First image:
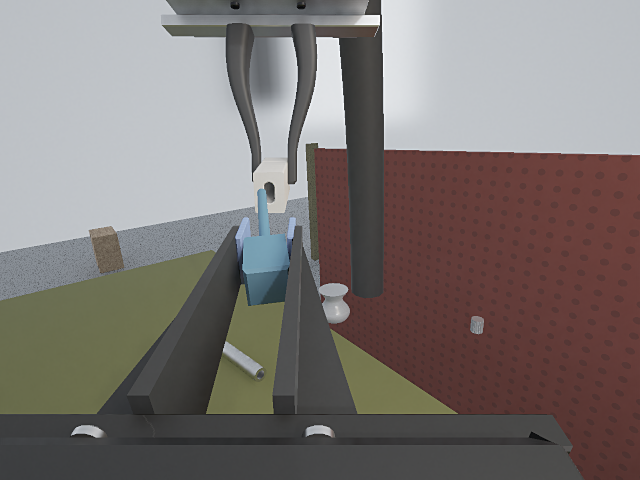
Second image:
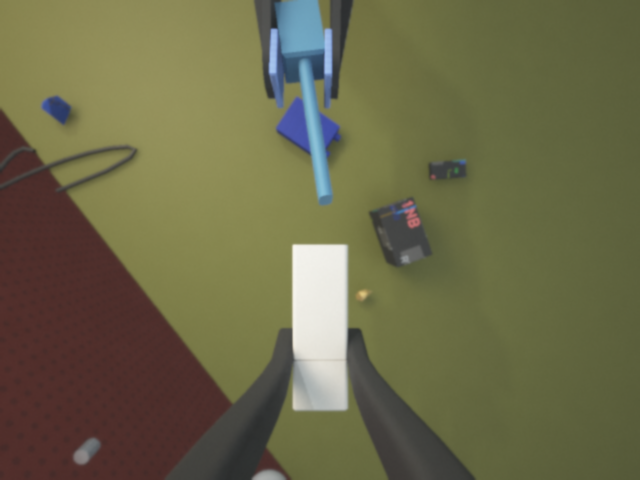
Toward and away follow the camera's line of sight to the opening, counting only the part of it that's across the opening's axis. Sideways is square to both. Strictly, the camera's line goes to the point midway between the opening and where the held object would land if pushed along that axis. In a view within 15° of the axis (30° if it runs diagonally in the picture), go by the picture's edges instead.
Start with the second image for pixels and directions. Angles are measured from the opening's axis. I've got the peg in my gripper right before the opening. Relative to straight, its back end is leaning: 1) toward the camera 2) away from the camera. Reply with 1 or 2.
2

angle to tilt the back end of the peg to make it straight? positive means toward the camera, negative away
+8°

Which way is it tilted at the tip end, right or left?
right

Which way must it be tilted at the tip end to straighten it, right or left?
left

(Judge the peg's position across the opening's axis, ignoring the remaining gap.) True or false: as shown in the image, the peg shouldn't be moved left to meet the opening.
False

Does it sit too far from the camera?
No.
